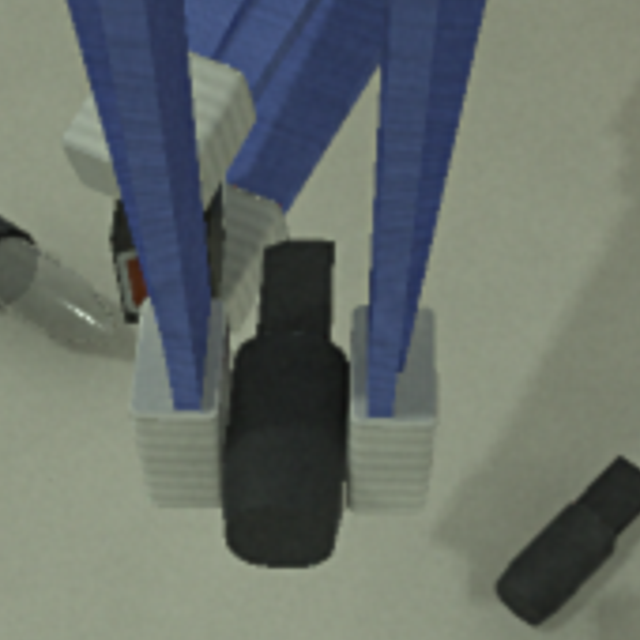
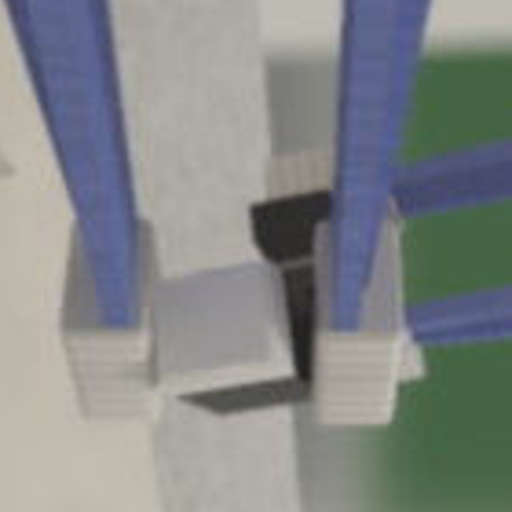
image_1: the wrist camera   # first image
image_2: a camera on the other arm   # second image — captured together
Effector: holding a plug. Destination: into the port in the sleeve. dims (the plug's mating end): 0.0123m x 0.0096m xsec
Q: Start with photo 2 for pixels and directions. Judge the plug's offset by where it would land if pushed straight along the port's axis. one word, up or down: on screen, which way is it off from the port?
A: up

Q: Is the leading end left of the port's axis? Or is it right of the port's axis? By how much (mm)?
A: 3 mm right

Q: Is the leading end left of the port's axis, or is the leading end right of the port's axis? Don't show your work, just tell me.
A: Right

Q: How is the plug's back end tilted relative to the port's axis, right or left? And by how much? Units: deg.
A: 0.6° right
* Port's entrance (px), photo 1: [165, 284]
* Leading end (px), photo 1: [299, 271]
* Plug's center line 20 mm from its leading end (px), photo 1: [291, 382]
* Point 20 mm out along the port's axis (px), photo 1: [152, 394]
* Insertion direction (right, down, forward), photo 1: [0.01, -0.88, 0.48]
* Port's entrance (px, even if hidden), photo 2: [268, 360]
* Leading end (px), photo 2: [291, 227]
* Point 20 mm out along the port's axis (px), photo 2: [301, 382]
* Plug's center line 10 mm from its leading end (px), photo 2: [308, 246]
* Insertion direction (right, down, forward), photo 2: [-0.22, -0.03, -0.98]
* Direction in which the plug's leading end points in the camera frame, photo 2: [-0.23, -0.04, -0.97]
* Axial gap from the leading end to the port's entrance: 2 mm
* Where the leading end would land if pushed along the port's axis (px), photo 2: [288, 223]
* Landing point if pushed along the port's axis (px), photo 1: [300, 261]

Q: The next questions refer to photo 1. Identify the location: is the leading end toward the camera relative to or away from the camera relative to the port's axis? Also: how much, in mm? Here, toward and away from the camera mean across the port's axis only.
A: 8 mm toward

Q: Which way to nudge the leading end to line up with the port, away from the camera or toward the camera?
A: Away
